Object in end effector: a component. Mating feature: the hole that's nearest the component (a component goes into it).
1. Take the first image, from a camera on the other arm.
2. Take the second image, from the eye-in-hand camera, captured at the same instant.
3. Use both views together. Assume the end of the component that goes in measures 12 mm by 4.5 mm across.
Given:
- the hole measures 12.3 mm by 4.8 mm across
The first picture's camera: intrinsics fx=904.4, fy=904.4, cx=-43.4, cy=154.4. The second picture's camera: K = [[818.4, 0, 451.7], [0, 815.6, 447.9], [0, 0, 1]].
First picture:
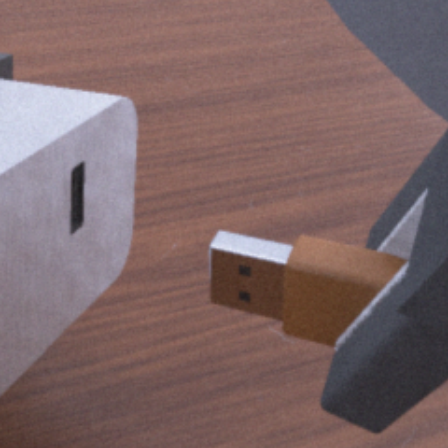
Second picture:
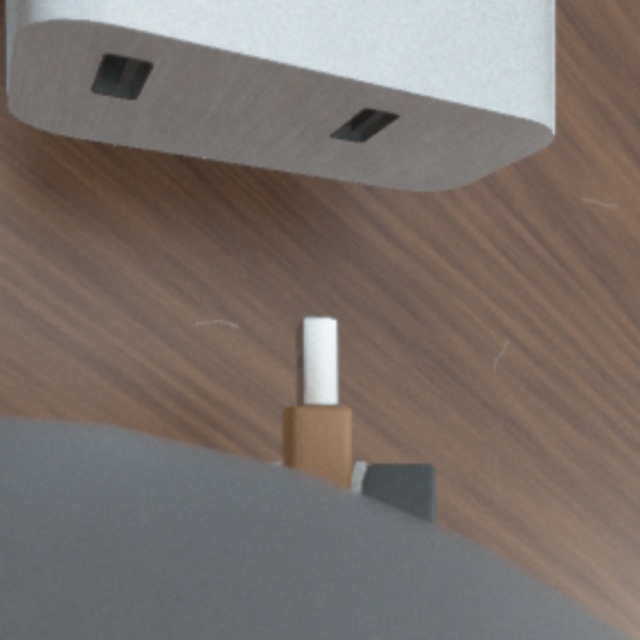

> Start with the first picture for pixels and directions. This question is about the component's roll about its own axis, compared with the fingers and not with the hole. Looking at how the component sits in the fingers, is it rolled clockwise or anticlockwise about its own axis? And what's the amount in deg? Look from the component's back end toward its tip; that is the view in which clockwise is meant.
Clockwise, 17 deg
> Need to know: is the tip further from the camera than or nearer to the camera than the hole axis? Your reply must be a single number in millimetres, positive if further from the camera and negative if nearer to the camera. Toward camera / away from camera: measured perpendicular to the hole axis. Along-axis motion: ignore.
-3.1
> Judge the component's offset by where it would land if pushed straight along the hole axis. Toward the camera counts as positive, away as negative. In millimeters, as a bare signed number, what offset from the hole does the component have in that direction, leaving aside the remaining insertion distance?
3.1
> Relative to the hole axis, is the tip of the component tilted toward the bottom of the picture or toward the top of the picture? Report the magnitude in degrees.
0 deg
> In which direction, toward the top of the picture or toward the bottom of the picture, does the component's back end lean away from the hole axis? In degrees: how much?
0 deg
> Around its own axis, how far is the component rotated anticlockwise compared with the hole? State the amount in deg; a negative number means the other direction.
14
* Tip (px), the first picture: (213, 266)
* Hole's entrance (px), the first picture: (77, 197)
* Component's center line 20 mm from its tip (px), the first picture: (344, 297)
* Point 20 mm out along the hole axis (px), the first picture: (184, 220)
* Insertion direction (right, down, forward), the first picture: [-0.84, -0.17, 0.52]
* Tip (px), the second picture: (315, 322)
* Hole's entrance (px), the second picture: (363, 126)
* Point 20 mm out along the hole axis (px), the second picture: (364, 270)
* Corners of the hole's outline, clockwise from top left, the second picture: (331, 136), (366, 108), (399, 115), (361, 142)
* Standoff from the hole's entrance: 27.2 mm
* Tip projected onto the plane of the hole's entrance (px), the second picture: (314, 128)
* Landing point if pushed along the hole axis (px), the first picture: (62, 231)
